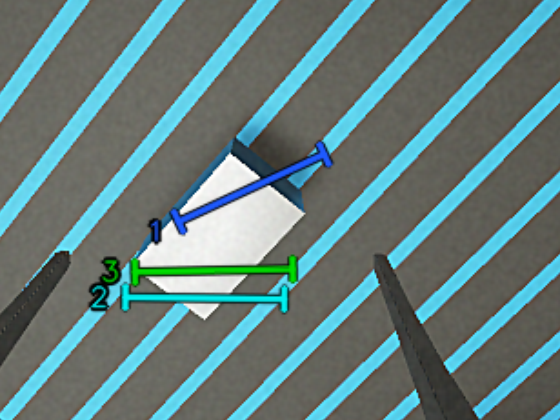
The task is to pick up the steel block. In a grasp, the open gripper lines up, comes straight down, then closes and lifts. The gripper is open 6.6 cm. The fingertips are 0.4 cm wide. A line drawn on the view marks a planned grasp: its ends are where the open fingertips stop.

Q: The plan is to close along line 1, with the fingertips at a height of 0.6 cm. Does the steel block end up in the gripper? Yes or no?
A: No
